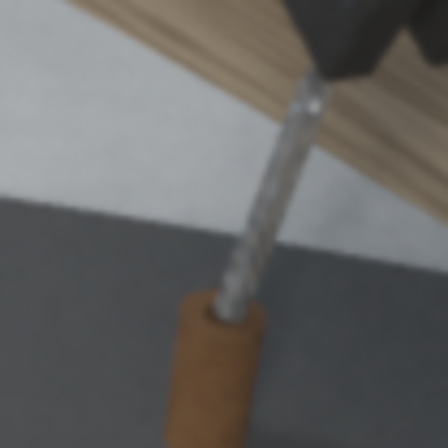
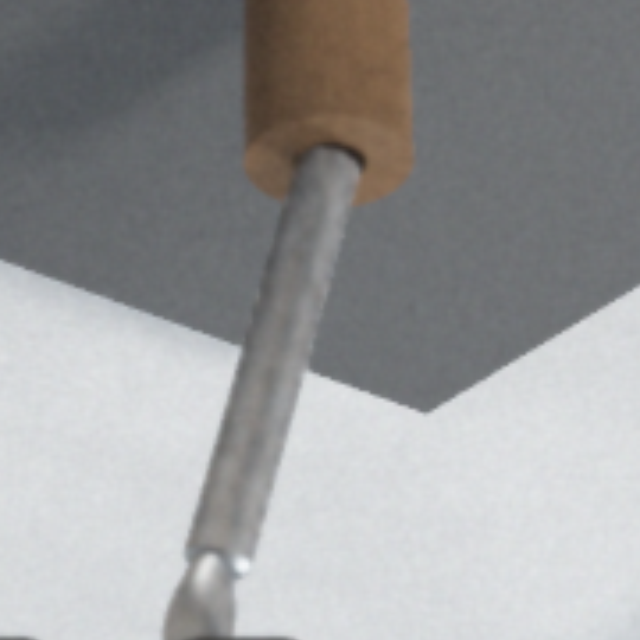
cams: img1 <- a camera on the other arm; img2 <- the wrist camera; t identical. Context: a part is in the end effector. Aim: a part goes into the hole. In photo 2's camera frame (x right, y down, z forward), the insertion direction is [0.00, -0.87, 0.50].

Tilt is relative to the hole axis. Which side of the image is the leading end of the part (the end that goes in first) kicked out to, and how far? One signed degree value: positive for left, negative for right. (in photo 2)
-14.2°

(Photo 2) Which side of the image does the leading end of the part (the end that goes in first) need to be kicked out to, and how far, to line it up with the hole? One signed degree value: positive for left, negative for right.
14.2°

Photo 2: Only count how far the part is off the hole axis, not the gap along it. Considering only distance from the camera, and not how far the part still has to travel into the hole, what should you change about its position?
Move it farther from the camera

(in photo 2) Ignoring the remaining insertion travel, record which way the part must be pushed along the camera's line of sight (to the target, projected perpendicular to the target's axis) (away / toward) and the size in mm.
Away, 1 mm
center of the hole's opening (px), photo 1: (223, 314)
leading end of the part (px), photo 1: (227, 315)
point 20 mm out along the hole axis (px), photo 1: (246, 152)
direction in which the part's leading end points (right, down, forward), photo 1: [-0.26, 0.77, 0.58]
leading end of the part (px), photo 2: (329, 161)
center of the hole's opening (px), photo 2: (328, 163)
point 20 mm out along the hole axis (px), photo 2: (335, 489)
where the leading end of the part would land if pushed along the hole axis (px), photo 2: (329, 153)
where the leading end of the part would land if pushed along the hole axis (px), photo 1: (227, 319)

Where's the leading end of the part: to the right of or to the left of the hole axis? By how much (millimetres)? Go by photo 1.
right, 1 mm
